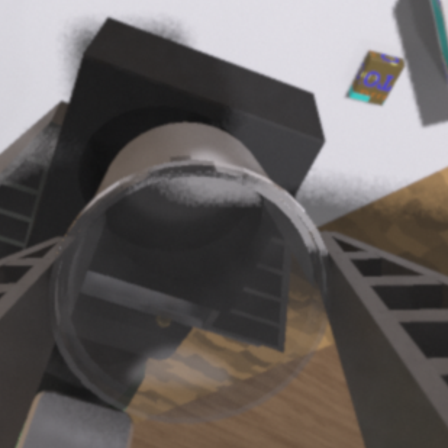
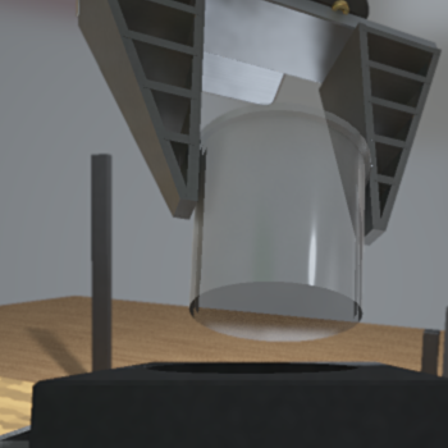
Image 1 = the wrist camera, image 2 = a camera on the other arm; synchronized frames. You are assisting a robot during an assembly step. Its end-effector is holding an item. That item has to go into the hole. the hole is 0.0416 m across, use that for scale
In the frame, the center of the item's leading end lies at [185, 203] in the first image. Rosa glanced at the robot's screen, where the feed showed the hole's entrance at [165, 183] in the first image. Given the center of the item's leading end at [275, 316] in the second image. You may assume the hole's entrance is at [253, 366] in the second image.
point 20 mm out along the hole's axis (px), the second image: [254, 268]
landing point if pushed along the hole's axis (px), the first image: [189, 176]
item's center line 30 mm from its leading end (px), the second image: [279, 196]
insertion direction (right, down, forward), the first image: [0.05, -0.45, 0.89]
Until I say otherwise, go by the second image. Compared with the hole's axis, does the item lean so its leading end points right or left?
left
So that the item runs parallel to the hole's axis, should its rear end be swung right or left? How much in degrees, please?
left, 2.1°
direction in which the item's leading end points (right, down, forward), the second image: [-0.03, 0.91, -0.40]
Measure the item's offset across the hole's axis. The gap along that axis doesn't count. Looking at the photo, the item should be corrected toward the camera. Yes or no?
Yes
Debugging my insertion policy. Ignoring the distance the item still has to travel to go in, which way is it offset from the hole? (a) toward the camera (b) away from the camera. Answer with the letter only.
b
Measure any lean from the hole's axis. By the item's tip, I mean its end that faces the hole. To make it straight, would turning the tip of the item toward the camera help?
No
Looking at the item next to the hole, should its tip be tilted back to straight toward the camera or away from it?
Its tip should be tilted back away from the camera.
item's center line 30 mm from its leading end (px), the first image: [191, 273]
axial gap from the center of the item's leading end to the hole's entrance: 10 mm
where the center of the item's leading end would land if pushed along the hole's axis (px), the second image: [275, 365]
